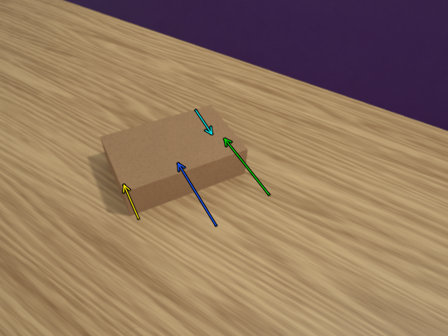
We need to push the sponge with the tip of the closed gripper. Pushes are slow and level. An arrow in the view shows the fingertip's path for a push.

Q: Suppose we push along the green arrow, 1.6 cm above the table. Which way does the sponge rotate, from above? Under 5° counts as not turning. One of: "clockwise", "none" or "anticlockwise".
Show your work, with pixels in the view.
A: The push goes from [269, 194] to [224, 138].
In the view, it goes mostly up.
The center of mass is at [174, 155].
The push's line passes right of the center of mass.
Pushing up, right of the center of mass, turns it counterclockwise.
Answer: anticlockwise
